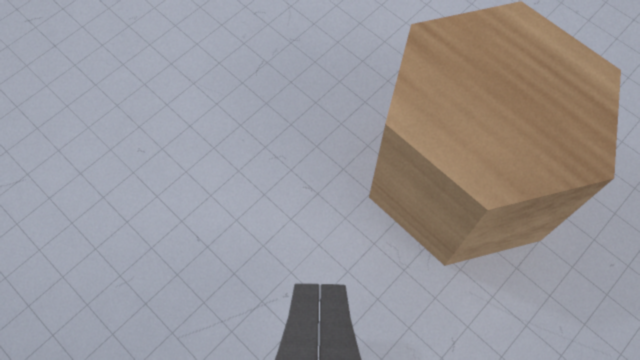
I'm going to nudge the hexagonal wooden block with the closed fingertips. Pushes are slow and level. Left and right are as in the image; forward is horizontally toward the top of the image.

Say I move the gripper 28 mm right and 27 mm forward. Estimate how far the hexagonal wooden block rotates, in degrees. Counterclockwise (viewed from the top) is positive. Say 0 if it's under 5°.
0
